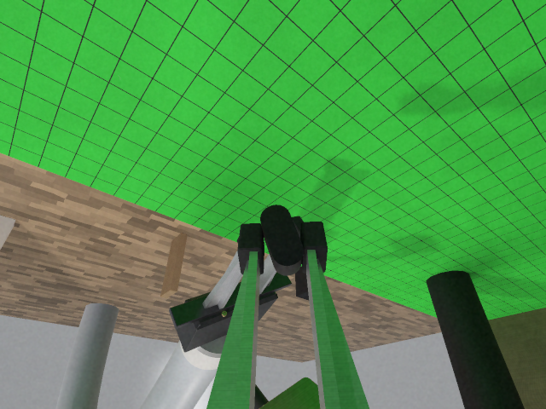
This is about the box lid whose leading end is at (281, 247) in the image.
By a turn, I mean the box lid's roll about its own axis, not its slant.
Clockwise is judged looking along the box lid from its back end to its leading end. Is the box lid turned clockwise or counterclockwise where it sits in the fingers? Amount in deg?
18 degrees counterclockwise

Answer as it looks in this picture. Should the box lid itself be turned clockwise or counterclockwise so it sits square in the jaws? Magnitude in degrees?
18 degrees clockwise

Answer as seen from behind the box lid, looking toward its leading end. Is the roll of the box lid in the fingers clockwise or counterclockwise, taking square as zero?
counterclockwise

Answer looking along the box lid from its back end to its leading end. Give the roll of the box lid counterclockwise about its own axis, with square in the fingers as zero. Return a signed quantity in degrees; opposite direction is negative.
18
